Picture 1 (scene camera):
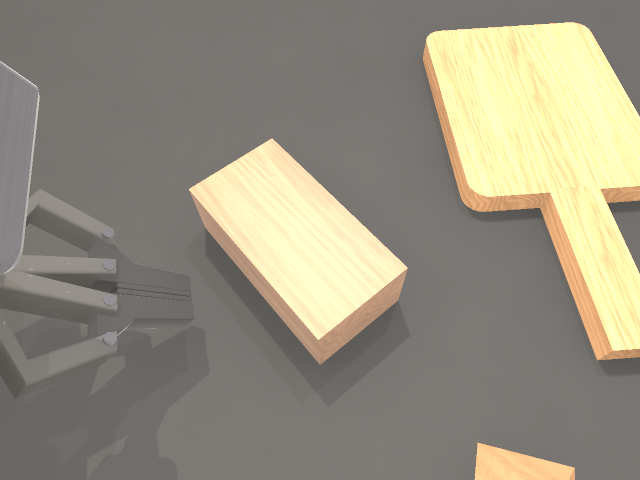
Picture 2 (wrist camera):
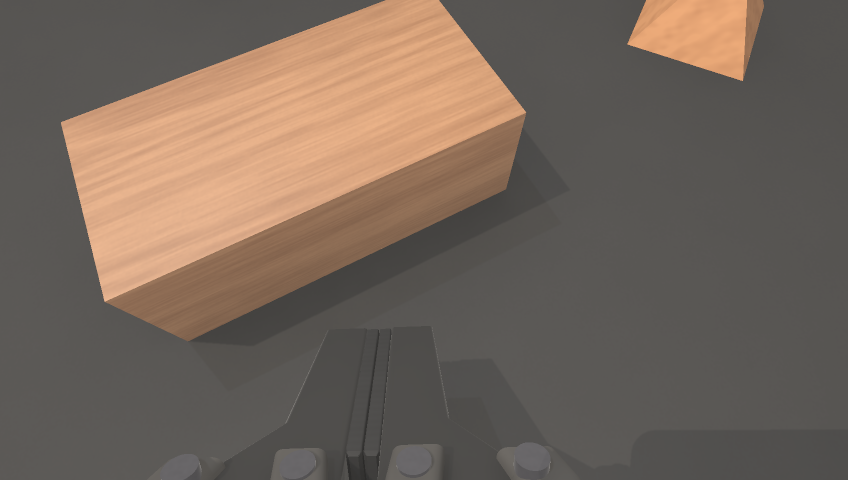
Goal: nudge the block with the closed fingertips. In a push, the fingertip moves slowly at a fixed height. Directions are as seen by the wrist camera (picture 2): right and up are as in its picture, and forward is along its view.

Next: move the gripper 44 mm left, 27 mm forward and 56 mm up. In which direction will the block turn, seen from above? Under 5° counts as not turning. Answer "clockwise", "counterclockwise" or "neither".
clockwise

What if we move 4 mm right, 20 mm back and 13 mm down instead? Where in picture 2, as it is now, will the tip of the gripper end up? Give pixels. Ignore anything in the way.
(395, 455)
